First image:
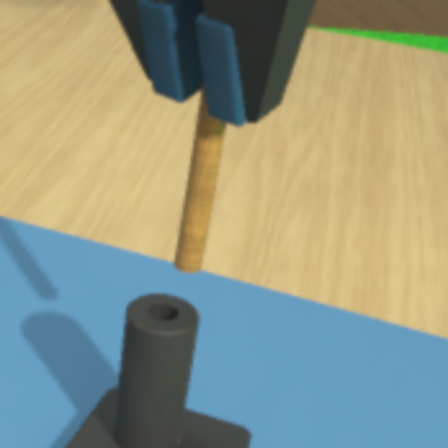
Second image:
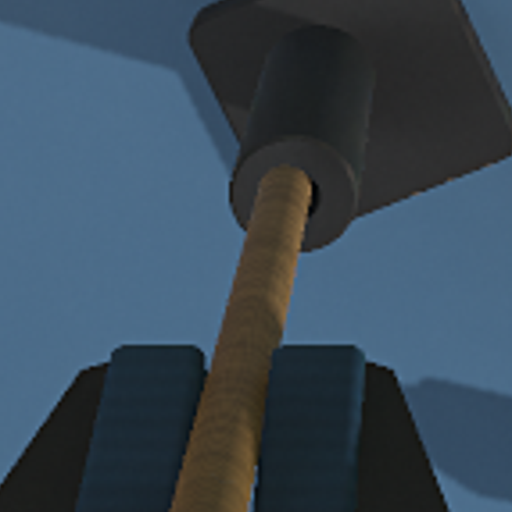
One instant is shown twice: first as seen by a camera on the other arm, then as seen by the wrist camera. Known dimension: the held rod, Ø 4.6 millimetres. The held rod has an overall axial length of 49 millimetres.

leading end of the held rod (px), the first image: [187, 266]
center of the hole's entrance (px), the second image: [293, 196]
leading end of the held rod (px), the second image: [285, 190]
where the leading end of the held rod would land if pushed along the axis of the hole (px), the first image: [182, 303]
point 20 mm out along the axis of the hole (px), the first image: [176, 200]
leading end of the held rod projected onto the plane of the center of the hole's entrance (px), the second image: [293, 152]
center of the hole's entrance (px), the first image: [163, 312]

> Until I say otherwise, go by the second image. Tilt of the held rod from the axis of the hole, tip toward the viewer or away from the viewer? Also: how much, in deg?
3.2° away
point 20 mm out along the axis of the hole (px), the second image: [267, 322]
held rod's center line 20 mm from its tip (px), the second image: [257, 309]

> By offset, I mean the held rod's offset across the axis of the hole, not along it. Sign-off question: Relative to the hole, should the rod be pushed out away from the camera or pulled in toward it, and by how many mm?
Out away from the camera, 4.4 mm
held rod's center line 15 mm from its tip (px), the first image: [202, 180]
